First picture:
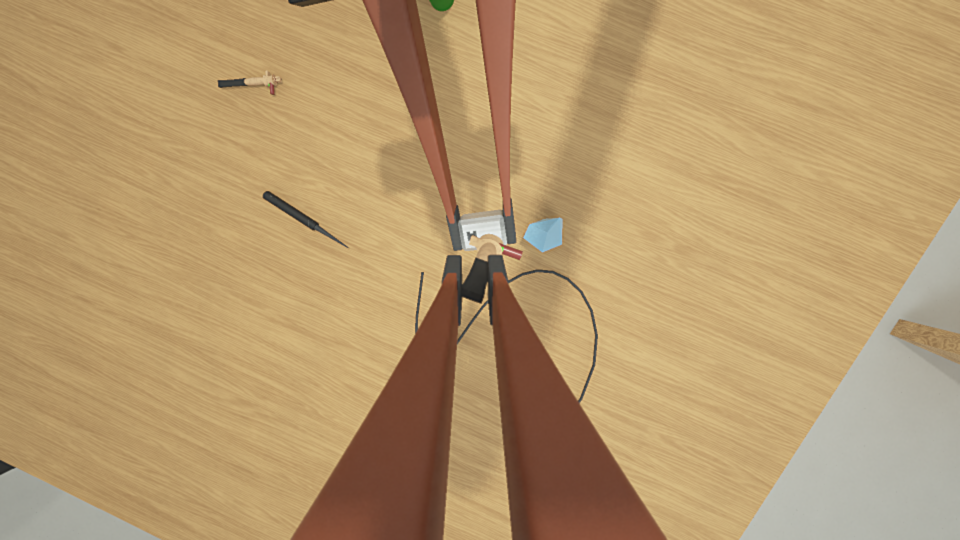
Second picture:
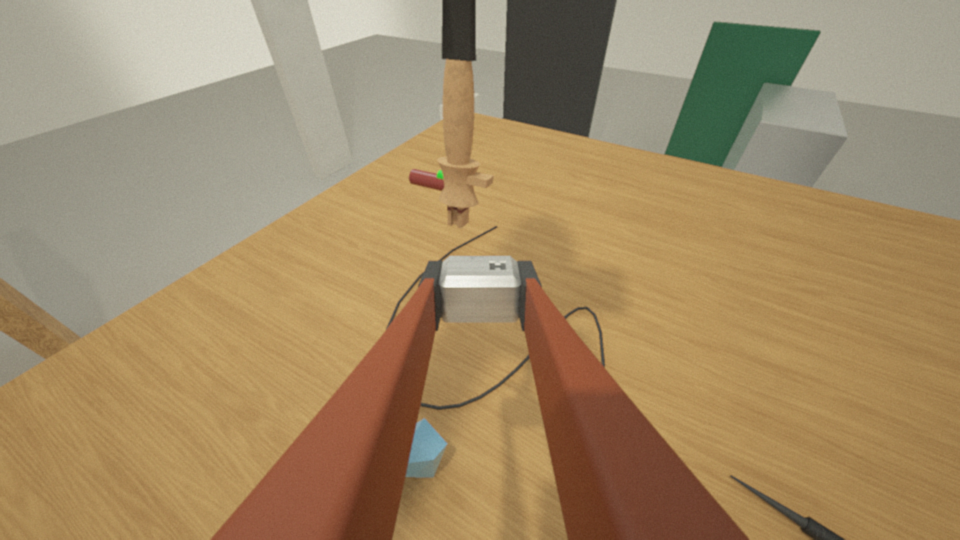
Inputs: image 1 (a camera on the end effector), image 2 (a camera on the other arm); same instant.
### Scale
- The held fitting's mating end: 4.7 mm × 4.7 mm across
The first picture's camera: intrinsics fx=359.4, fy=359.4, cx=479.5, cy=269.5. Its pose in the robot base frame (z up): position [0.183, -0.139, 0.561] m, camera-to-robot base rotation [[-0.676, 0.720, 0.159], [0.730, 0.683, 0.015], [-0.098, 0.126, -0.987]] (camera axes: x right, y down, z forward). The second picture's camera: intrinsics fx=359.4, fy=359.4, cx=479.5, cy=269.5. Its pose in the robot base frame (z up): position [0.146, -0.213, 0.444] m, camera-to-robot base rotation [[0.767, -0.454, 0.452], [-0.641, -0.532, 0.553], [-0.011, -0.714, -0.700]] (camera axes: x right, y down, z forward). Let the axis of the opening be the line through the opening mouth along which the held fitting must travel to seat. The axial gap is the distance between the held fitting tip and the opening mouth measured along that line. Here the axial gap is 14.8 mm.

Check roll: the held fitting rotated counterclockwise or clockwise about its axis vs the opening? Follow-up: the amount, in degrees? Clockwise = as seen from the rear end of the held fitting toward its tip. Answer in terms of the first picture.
Hard to tell from this view: probably between 41 degrees clockwise and 12 degrees clockwise. A closer look or another angle would help.
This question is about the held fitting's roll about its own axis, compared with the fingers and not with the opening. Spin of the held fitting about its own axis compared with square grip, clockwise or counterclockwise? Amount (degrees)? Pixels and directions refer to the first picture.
Hard to tell from this view: somewhere between 44 degrees clockwise and 15 degrees clockwise. A closer look or another angle would help.
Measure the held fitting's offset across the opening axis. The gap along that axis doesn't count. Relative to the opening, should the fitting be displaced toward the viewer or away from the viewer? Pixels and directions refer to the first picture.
Away from the viewer
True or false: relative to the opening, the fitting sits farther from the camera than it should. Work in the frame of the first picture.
False
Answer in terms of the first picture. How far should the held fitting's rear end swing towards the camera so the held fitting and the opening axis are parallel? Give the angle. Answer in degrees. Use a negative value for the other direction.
-4
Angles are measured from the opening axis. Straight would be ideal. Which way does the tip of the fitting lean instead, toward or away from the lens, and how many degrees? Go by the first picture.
Away from the lens, 4°
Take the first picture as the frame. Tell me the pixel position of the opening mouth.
[471, 235]
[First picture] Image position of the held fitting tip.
[492, 239]
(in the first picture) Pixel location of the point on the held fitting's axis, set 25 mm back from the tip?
[487, 252]
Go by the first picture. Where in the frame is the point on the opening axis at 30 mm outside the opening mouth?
[466, 254]
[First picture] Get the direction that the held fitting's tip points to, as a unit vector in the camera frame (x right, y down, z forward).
[0.12, -0.30, 0.95]
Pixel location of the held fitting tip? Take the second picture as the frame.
[458, 223]
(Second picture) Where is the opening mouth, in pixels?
[497, 265]
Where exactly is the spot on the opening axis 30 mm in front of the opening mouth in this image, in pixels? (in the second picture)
[500, 171]
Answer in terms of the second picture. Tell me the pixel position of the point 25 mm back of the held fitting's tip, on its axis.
[458, 137]
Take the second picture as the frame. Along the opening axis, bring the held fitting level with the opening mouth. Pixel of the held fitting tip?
[459, 267]
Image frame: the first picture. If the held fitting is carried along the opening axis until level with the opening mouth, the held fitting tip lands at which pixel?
[493, 231]
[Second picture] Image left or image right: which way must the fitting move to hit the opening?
Image right
